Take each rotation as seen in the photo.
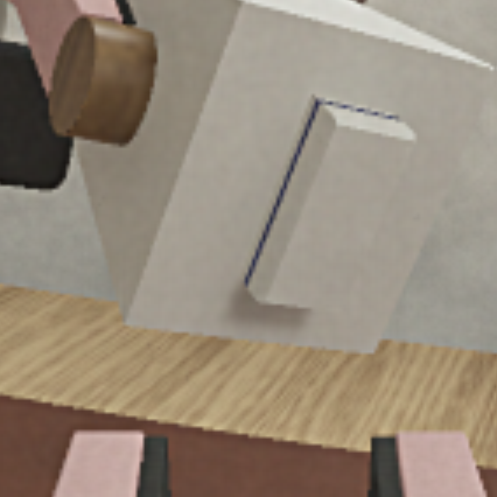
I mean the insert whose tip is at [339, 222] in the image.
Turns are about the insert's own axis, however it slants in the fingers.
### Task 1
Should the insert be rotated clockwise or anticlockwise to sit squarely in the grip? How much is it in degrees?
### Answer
Anticlockwise, 2 degrees
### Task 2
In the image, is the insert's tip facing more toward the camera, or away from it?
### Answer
Toward
